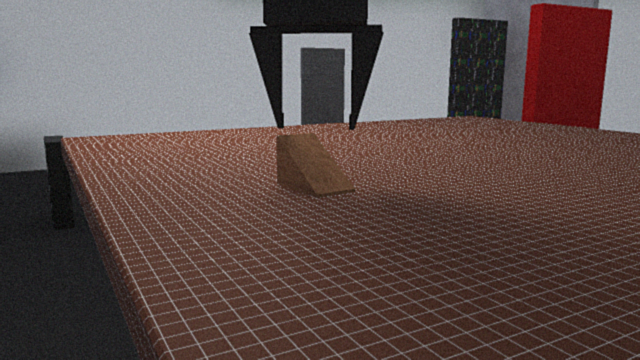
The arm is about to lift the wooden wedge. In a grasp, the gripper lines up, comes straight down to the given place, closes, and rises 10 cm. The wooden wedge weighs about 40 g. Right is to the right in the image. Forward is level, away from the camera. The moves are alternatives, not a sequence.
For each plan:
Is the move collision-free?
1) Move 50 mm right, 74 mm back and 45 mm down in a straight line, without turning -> No
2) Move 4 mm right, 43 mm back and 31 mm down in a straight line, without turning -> No
